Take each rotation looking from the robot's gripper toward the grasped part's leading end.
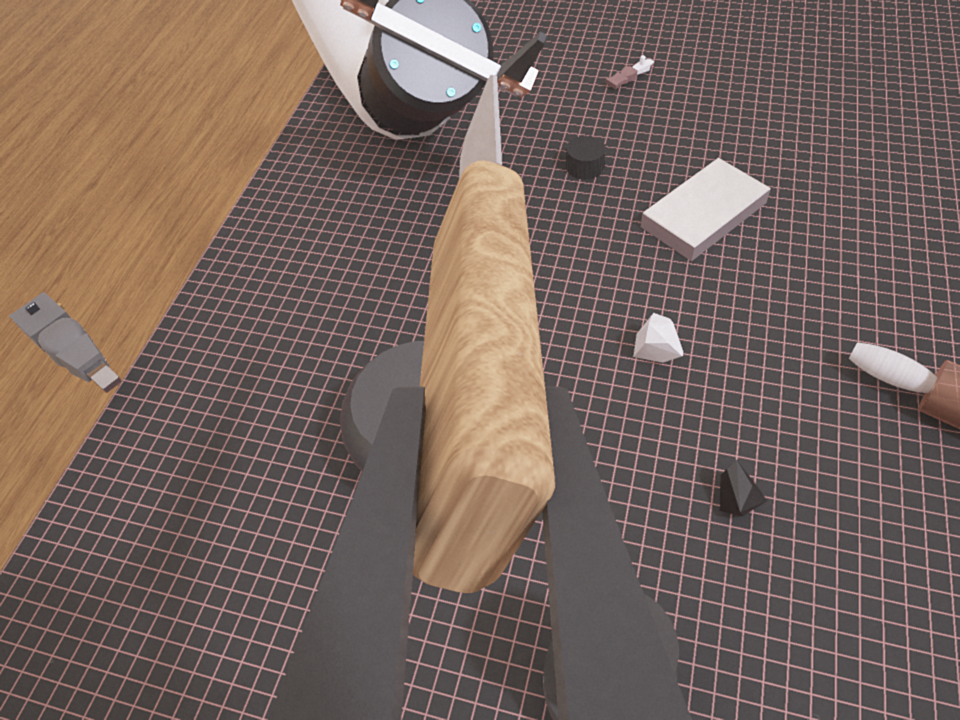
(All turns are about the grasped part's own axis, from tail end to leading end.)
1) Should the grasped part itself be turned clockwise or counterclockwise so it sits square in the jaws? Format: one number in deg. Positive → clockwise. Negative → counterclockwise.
-21

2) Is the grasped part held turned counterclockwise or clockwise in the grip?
Clockwise
